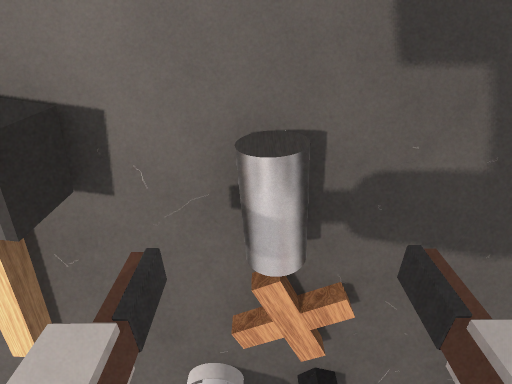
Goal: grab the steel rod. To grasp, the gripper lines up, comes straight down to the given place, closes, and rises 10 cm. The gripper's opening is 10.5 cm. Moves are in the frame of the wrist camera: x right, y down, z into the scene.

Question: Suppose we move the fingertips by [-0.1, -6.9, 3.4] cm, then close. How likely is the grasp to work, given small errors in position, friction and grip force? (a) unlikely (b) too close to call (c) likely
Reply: b

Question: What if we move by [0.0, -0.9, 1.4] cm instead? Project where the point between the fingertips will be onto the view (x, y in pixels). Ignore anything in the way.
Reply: [279, 237]

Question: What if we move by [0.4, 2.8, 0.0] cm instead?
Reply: [291, 327]

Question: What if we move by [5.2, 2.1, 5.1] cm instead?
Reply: [358, 276]

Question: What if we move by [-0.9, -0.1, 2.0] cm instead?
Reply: [261, 252]

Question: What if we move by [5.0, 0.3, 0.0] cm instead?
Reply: [394, 270]

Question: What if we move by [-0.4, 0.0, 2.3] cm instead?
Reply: [270, 252]

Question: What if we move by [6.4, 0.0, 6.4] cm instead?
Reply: [369, 239]

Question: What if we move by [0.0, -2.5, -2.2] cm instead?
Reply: [287, 209]
